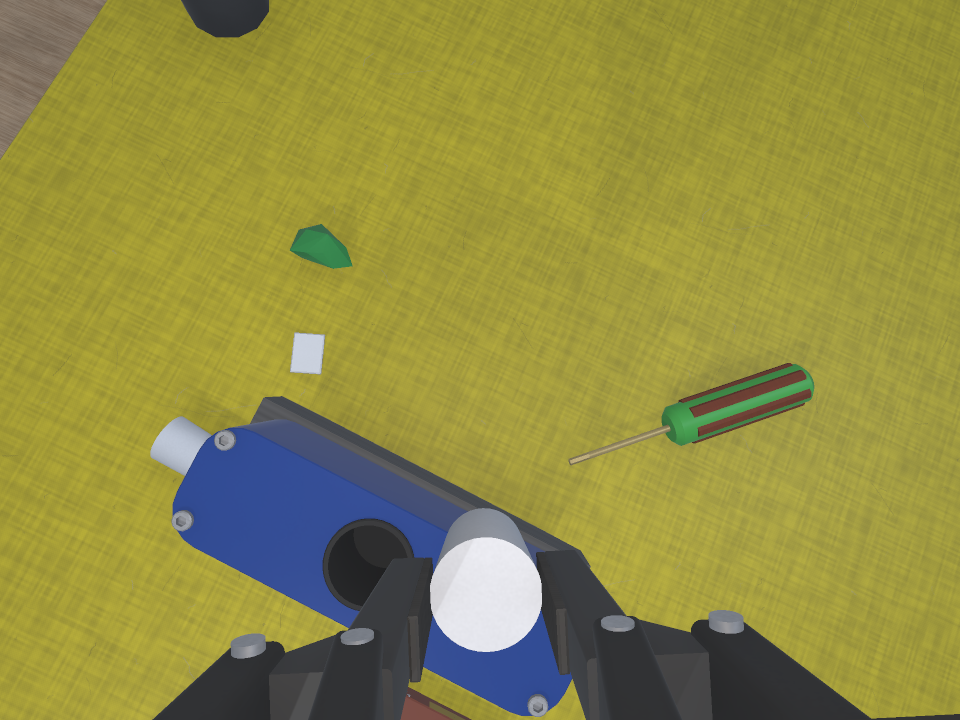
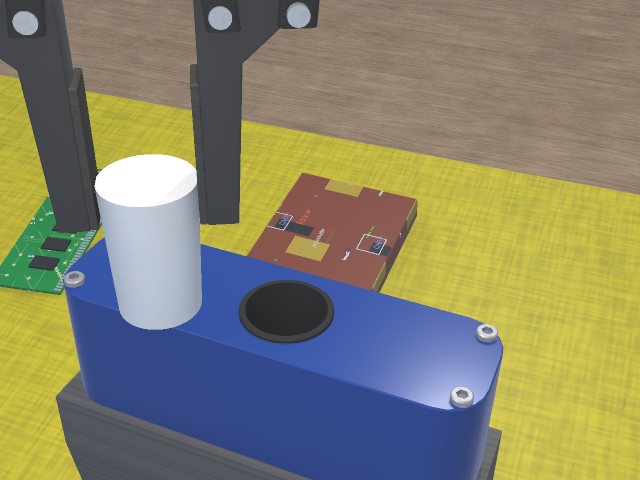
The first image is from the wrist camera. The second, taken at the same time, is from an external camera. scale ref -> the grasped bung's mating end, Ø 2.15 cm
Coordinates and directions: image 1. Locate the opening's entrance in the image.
x=368, y=565
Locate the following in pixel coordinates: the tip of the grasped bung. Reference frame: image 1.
x=483, y=547
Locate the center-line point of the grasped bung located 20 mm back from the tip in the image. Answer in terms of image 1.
x=485, y=571
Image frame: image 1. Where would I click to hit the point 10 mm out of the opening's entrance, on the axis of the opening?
x=361, y=577
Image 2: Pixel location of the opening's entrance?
x=286, y=308
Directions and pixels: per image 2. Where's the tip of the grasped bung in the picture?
x=160, y=302
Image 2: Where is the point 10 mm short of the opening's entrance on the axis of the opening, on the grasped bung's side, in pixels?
x=286, y=278
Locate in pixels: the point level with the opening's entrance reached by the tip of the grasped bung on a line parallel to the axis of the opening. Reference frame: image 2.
x=163, y=330
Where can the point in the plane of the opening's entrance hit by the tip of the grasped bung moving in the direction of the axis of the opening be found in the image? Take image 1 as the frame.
x=483, y=538
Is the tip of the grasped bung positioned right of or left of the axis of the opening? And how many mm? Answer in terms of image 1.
28.0 mm right
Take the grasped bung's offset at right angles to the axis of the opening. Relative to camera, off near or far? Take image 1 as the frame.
Near
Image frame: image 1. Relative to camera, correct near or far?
Far
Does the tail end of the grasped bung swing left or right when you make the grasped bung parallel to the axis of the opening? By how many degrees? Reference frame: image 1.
0°
